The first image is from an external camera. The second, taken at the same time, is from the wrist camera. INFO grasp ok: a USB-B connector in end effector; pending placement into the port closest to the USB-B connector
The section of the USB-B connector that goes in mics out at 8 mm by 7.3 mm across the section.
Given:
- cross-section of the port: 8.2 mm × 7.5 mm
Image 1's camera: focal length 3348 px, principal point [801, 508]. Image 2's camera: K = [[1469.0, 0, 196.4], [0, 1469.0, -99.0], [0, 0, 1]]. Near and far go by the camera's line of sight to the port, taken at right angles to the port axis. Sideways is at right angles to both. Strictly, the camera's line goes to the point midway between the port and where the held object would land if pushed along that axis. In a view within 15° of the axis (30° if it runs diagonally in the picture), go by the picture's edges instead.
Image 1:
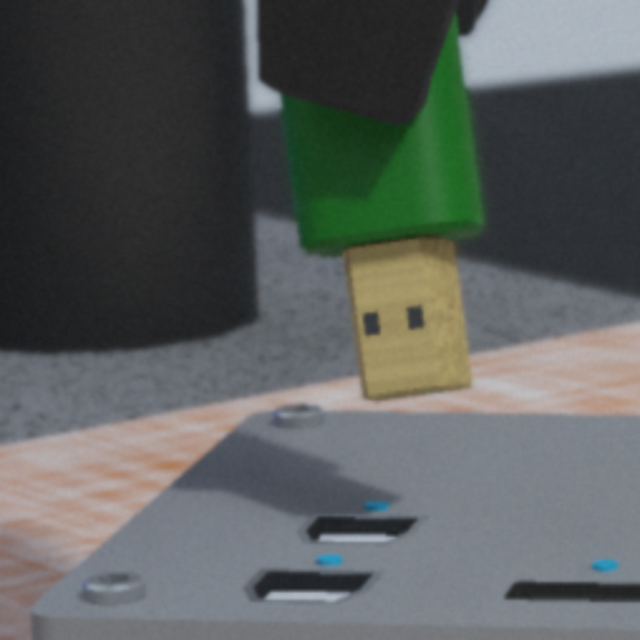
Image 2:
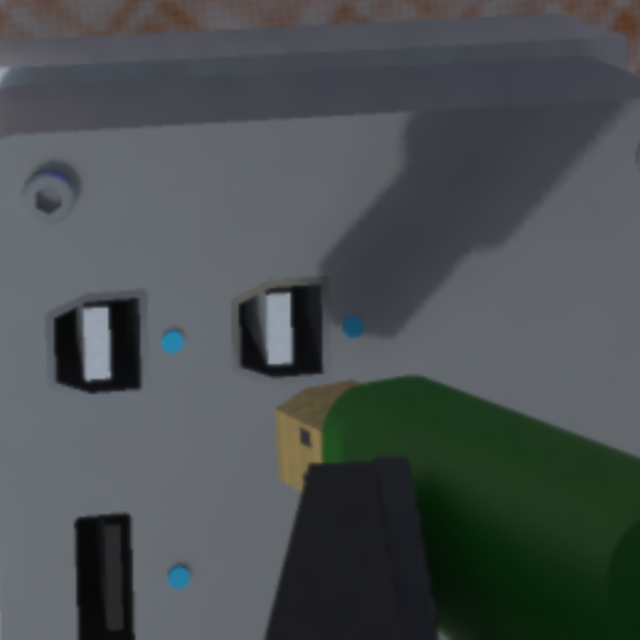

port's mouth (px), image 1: [358, 529]
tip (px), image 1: [414, 394]
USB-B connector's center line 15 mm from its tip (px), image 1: [388, 205]
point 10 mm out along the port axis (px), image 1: [353, 407]
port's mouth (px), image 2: [281, 332]
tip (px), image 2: [315, 435]
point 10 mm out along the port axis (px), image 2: [306, 374]
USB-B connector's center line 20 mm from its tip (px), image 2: [445, 502]
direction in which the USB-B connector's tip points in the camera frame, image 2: [-0.38, 0.10, 0.92]
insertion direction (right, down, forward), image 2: [-0.15, -0.06, 0.99]
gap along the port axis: 11.0 mm
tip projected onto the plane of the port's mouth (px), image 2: [287, 384]
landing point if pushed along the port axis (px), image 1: [419, 529]

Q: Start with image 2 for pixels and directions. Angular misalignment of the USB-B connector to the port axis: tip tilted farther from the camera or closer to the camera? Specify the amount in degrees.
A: 1° farther

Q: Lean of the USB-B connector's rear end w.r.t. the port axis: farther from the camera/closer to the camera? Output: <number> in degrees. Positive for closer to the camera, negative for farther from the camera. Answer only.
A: +1

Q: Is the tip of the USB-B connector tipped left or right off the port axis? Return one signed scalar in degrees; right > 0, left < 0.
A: -16

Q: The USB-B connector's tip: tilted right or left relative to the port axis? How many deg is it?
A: 16° left

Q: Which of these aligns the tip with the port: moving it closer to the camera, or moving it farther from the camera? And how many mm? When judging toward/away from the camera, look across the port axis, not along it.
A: 4.5 mm closer

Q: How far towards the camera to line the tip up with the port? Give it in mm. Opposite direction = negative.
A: +4.5

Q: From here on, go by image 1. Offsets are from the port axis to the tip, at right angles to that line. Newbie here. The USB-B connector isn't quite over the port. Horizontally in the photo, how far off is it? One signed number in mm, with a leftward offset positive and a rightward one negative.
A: -4.8 mm

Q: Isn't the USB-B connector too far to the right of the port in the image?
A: Yes
